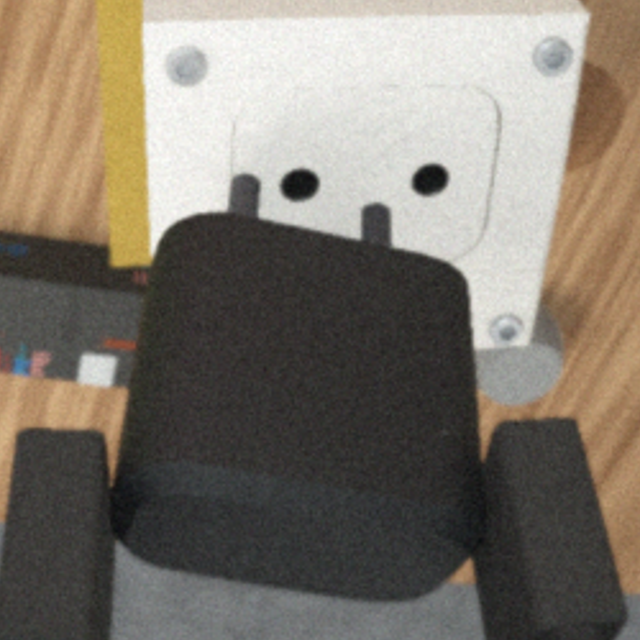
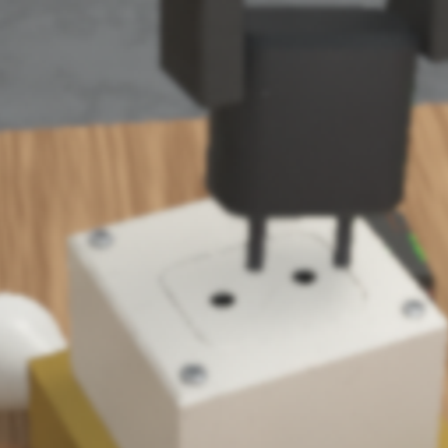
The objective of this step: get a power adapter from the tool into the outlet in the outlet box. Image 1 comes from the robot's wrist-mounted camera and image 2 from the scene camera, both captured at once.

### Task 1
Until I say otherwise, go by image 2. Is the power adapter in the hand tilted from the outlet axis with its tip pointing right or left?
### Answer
Left
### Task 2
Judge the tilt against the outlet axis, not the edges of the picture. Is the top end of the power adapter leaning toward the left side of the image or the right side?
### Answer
Right side
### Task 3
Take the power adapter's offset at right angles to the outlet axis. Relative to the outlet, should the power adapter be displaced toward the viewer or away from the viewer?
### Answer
Toward the viewer
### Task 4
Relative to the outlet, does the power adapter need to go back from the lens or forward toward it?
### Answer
Forward toward the lens, 4.1 mm.
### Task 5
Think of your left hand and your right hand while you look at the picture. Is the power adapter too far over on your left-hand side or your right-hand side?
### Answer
It's too far over on the right-hand side.
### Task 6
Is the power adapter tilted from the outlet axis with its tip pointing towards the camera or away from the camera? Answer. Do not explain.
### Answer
Towards
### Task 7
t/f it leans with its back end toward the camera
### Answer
false
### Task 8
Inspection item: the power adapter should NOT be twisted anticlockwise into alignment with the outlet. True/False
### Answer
False
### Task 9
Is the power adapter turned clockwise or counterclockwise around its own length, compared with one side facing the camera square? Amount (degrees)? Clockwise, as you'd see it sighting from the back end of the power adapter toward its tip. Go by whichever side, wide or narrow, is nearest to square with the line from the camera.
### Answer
16 degrees counterclockwise
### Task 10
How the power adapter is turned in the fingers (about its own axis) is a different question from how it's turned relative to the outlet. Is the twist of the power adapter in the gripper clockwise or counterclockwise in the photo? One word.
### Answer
clockwise
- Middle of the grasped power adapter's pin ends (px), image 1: (311, 196)
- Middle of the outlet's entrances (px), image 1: (365, 182)
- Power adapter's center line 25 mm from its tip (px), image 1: (305, 338)
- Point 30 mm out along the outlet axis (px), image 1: (408, 316)
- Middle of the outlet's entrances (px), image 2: (263, 288)
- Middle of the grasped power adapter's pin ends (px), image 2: (298, 268)
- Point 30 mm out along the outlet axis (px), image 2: (267, 173)
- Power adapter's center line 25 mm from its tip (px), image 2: (306, 158)
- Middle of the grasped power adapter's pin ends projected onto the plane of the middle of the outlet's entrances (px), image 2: (297, 277)
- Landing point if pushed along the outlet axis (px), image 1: (309, 187)
